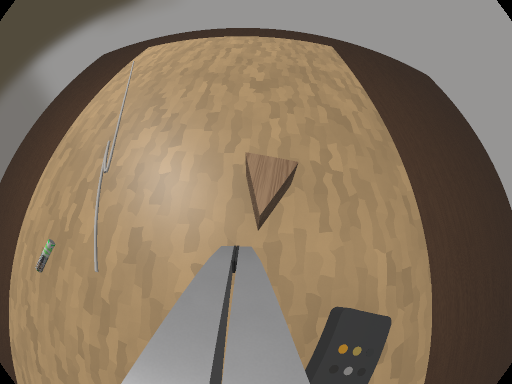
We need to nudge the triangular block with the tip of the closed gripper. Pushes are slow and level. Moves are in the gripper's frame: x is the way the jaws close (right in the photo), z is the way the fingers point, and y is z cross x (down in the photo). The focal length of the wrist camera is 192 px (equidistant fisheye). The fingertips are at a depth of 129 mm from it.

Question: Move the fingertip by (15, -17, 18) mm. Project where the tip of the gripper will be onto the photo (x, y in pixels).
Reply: (258, 218)

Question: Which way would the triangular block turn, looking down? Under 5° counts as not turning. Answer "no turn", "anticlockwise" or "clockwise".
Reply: anticlockwise

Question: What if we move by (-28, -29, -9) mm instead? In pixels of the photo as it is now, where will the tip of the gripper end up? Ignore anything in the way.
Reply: (189, 217)
